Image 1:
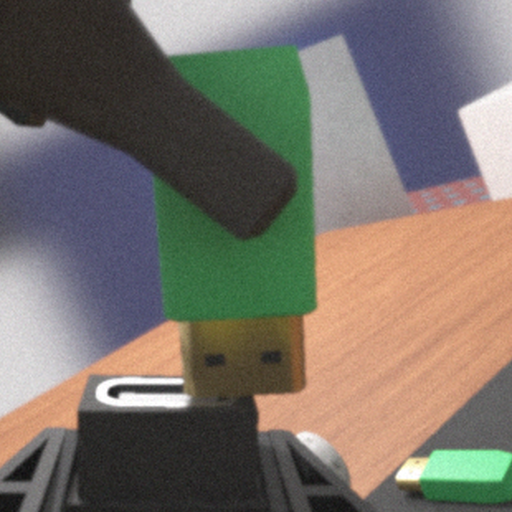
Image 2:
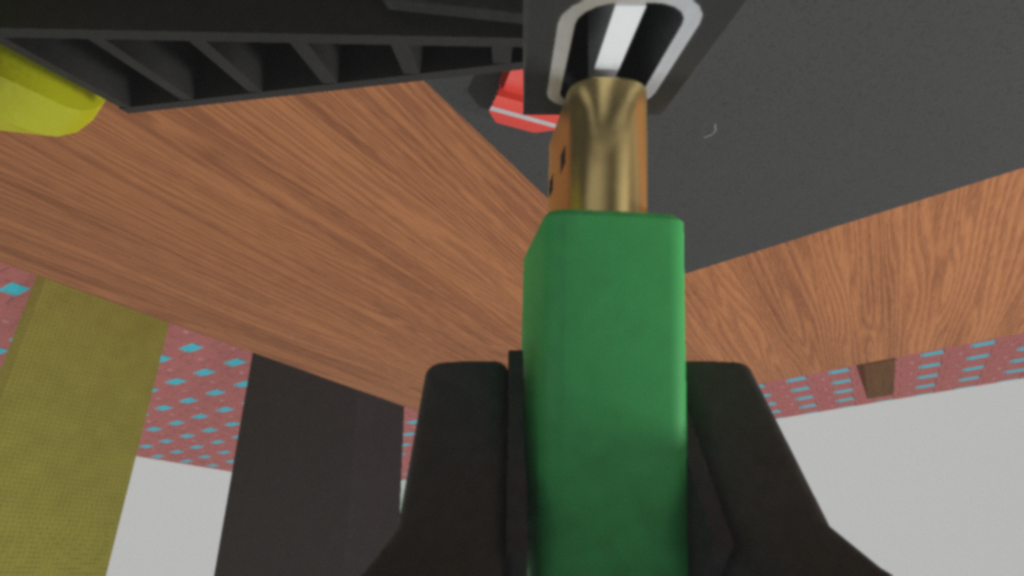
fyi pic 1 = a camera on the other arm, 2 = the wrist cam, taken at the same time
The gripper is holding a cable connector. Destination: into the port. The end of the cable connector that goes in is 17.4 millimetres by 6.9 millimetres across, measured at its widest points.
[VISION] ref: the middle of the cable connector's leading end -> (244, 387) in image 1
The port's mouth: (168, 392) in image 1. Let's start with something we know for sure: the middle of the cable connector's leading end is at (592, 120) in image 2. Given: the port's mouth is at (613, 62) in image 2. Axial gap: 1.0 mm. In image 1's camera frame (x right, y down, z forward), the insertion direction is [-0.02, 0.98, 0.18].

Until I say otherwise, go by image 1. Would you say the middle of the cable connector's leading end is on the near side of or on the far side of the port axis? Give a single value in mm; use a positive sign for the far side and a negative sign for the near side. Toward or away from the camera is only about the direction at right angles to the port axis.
0.5
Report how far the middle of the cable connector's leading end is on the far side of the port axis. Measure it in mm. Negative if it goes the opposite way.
0.5
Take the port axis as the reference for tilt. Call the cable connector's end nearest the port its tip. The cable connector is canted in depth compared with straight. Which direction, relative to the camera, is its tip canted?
Away from the camera
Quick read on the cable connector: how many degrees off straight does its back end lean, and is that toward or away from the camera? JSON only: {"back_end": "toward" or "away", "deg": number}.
{"back_end": "toward", "deg": 2}
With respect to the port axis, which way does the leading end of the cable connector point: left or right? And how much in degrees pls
5 deg right
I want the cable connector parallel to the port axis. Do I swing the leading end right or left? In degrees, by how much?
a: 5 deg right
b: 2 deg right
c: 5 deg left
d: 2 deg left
c
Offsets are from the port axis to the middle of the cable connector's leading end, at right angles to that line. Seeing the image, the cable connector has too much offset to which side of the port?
The right
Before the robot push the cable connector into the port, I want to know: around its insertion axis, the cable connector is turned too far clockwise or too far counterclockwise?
Too far clockwise
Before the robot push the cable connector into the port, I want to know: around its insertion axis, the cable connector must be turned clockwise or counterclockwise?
Counterclockwise
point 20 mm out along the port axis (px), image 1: (170, 254)
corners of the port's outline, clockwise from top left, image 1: (108, 382), (228, 383), (233, 402), (103, 401)
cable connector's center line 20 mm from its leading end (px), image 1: (236, 249)
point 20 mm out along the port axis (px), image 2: (615, 315)
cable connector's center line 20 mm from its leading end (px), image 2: (590, 325)
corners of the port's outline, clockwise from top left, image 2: (579, 1), (695, 1), (635, 103), (557, 103)
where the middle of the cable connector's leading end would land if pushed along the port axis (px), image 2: (592, 110)
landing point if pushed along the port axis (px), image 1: (244, 393)
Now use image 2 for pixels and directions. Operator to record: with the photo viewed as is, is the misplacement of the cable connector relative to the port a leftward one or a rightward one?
Leftward
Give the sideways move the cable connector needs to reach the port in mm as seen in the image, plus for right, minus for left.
+1.8 mm
